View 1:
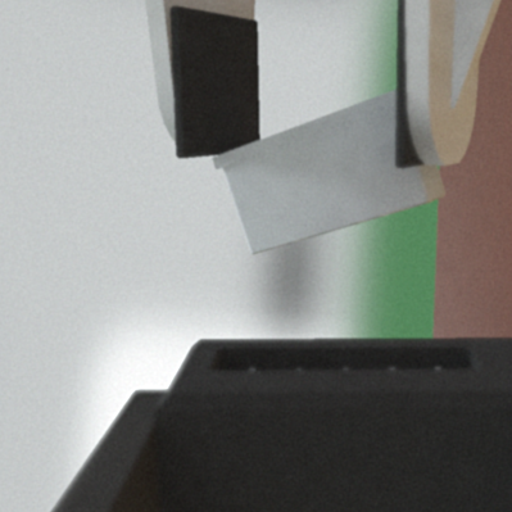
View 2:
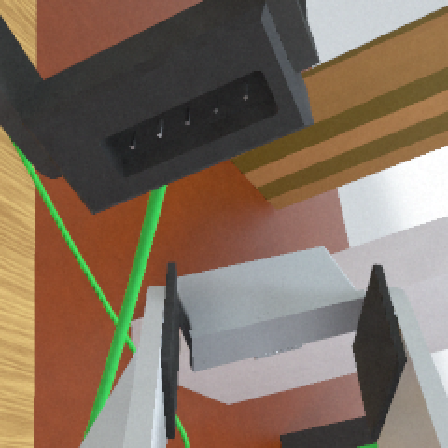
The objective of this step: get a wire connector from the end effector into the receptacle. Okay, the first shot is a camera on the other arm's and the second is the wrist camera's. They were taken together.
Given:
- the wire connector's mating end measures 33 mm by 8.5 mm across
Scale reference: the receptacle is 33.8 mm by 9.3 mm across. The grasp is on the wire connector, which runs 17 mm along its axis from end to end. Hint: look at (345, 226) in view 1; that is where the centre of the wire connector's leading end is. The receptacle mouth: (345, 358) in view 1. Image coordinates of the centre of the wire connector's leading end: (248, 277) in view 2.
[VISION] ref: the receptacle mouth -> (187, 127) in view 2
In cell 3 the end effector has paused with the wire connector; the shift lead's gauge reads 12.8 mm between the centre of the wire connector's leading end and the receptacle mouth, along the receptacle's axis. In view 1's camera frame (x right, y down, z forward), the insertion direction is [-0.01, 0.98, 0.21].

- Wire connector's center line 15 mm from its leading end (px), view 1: (316, 135)
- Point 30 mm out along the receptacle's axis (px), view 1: (346, 121)
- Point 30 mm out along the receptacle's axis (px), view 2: (181, 229)
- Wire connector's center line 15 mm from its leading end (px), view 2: (277, 326)
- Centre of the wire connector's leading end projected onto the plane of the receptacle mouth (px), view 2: (246, 236)
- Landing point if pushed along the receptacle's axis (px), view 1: (345, 303)

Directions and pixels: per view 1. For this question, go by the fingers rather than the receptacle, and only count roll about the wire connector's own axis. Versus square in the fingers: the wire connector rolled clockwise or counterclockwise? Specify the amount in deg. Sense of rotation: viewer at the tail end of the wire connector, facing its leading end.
0°

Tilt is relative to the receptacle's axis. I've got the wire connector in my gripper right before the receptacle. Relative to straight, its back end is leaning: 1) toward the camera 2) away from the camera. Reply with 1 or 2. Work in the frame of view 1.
2

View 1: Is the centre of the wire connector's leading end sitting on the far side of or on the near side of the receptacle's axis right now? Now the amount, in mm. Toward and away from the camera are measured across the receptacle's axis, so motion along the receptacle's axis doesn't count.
Far side, 28.7 mm

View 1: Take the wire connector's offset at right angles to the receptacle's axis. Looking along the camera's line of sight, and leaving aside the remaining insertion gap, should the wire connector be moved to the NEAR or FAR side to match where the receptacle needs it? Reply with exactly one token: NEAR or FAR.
NEAR

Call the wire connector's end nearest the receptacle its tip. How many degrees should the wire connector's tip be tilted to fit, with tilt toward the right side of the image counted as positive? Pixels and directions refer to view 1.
-18°

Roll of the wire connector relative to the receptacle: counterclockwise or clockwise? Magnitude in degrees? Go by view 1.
Clockwise, 26°
